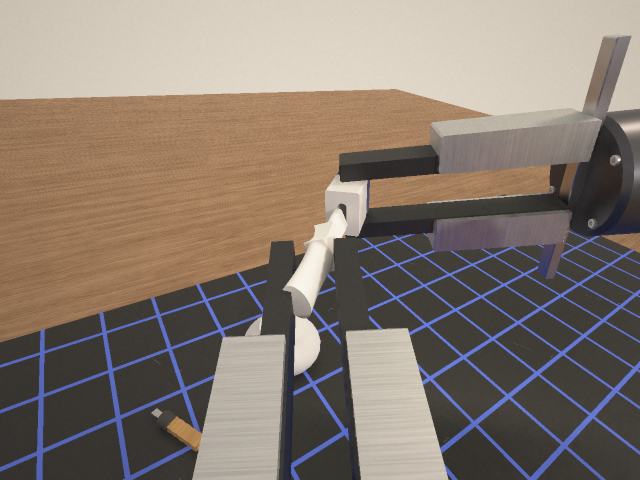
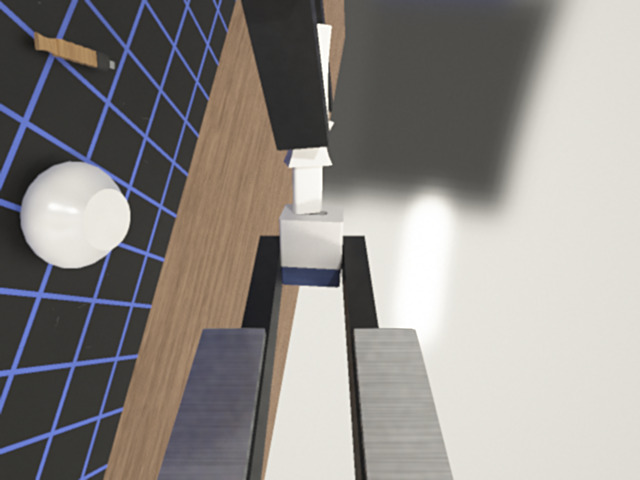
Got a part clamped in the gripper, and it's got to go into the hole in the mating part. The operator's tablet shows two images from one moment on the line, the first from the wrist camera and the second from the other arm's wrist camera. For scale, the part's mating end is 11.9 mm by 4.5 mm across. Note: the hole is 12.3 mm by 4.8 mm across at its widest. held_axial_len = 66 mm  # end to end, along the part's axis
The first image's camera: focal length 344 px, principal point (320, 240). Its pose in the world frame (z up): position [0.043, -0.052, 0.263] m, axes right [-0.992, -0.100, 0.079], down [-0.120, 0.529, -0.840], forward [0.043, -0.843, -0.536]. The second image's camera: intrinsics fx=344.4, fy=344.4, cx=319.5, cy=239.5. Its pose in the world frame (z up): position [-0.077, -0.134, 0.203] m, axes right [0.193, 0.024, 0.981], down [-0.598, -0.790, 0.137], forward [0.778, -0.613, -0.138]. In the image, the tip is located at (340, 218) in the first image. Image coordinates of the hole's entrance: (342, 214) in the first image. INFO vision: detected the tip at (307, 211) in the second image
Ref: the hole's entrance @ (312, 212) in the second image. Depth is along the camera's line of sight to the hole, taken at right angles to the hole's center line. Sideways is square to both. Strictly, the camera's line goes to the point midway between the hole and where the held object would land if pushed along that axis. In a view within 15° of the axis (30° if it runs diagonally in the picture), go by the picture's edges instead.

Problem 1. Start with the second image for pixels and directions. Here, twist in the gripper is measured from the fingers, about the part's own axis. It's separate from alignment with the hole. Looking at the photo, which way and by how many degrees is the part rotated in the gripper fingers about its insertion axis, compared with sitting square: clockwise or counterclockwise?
counterclockwise, 20.6°

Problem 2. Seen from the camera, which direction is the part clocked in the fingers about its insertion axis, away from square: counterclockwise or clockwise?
counterclockwise
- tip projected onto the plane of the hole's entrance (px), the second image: (307, 211)
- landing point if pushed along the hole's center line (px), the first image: (341, 217)
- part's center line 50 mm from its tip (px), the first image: (310, 275)
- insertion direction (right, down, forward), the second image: [-0.02, 0.90, 0.44]

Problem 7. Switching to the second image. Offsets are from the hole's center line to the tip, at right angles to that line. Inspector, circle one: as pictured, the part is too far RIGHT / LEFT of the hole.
Left

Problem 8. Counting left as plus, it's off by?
2 mm
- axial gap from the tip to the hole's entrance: 0 mm

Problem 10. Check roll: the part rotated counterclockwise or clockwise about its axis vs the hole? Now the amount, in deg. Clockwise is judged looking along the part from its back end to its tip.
counterclockwise, 20.7 degrees

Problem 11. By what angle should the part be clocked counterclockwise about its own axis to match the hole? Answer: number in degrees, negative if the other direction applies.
-20.7
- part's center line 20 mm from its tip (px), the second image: (307, 163)
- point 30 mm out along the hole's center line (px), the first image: (326, 245)

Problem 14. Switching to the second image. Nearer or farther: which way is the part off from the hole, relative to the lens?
Farther

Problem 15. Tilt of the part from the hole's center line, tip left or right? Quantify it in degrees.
0.0 degrees
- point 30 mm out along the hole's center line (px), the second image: (313, 138)
